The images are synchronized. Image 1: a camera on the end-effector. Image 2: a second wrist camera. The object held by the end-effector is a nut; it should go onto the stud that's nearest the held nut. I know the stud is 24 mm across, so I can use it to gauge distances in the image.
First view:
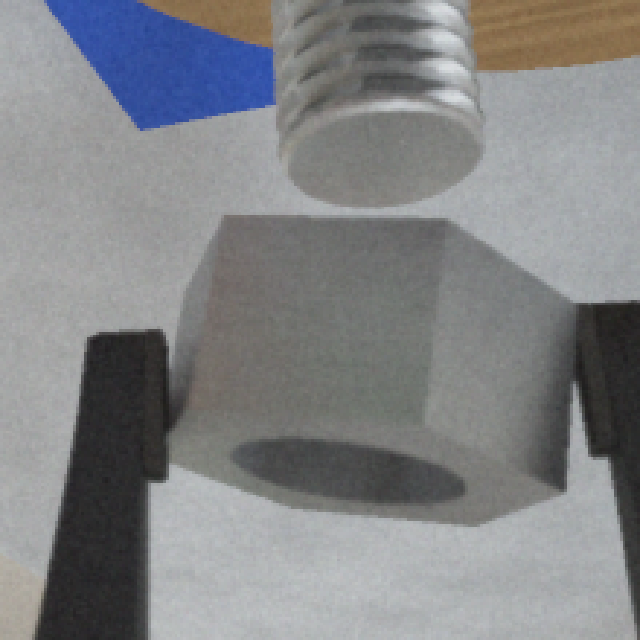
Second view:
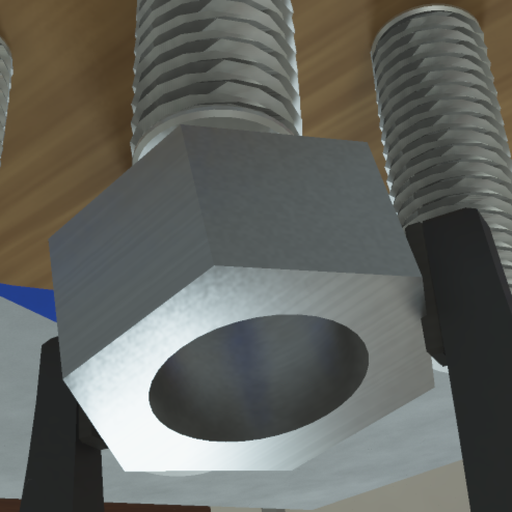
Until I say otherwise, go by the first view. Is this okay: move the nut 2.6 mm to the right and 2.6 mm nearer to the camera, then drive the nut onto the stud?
No. Swing the nut's back end 11° to the right, pivoting on its leading end. Then make that move, and push it straight on.
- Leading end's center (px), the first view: (371, 295)
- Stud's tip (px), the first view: (383, 162)
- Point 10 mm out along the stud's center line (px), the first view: (390, 241)
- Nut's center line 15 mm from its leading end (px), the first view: (353, 425)
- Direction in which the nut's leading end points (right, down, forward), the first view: [0.16, -0.92, 0.35]
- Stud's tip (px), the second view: (217, 170)
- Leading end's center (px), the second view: (224, 247)
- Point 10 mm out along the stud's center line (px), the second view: (218, 231)
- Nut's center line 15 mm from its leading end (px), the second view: (249, 344)
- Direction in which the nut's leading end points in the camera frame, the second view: [-0.14, -0.76, 0.63]
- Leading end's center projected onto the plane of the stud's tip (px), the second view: (222, 153)
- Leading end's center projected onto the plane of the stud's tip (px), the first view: (361, 176)

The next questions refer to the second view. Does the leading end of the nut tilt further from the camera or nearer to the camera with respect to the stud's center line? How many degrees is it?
6° further

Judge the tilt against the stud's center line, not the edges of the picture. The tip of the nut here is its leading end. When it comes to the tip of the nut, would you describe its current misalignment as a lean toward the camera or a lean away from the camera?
Away
